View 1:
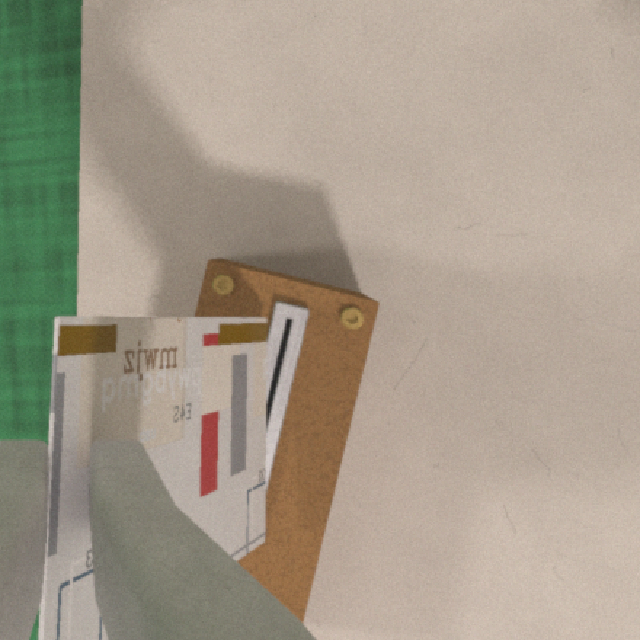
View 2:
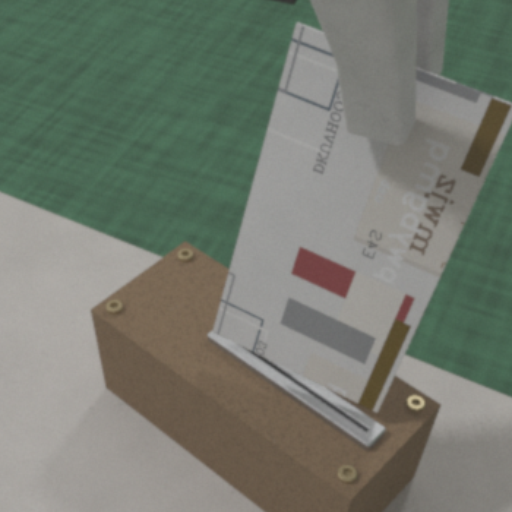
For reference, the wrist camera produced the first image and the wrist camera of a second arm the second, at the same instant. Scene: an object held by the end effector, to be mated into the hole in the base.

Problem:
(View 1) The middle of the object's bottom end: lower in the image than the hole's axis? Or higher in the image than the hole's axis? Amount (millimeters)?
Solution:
Lower, 0.2 mm
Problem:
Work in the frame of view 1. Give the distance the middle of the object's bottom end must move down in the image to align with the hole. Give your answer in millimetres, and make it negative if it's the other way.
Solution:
-0.2
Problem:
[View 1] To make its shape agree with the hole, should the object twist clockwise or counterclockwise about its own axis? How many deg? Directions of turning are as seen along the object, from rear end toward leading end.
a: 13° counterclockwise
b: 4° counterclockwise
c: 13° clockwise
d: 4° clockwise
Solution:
c
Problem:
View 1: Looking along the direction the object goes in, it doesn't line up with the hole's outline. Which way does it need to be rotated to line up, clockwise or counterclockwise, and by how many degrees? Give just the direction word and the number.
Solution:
clockwise 13
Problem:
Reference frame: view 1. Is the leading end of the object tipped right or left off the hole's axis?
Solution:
Right
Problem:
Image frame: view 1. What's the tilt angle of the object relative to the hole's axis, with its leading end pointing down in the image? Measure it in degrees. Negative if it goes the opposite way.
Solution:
5
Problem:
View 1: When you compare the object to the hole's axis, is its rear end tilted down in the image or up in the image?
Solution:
Up
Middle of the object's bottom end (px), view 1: (264, 426)
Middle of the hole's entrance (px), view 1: (265, 422)
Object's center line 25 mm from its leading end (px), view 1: (221, 441)
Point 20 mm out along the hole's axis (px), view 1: (263, 444)
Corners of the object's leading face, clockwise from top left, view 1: (263, 322), (267, 323), (265, 535), (261, 534)
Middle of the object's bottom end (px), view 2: (293, 371)
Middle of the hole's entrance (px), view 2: (292, 378)
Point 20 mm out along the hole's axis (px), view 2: (298, 332)
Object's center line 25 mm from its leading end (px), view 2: (319, 297)
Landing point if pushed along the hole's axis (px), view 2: (292, 378)
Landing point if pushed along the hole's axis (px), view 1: (264, 423)
